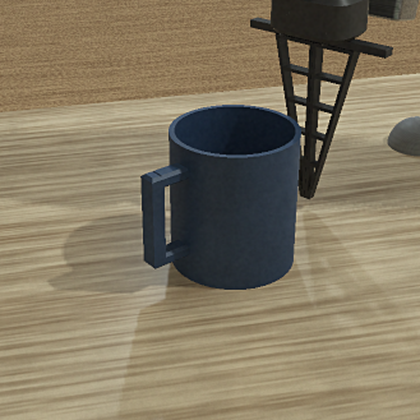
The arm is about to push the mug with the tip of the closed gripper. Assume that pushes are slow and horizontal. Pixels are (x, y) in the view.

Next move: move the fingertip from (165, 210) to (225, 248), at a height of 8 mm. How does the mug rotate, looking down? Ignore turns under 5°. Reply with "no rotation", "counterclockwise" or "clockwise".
no rotation
